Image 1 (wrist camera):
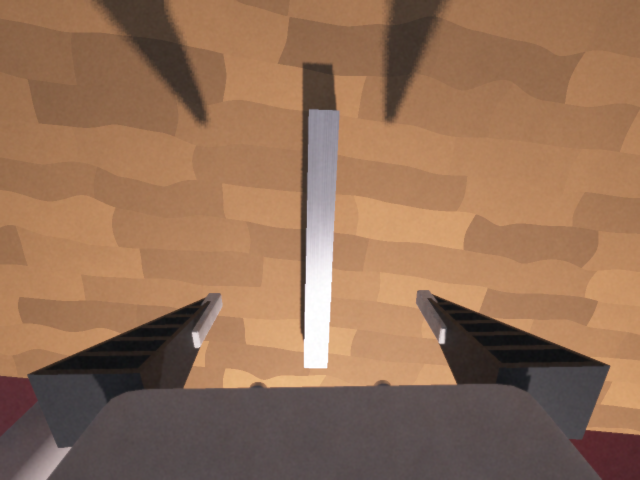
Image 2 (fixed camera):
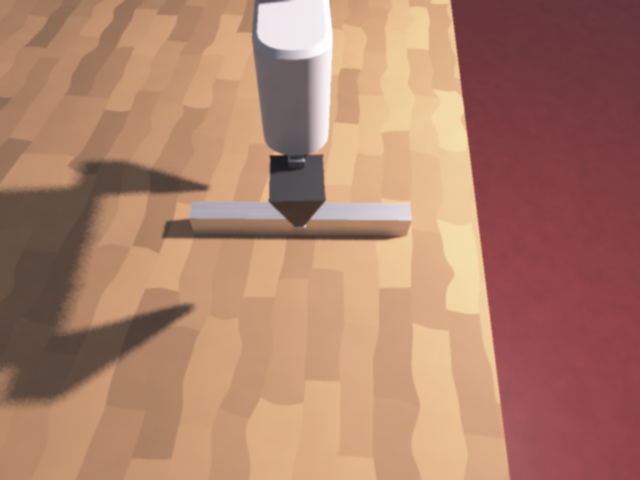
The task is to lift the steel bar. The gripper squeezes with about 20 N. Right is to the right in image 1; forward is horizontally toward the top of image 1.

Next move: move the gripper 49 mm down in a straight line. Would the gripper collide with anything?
No
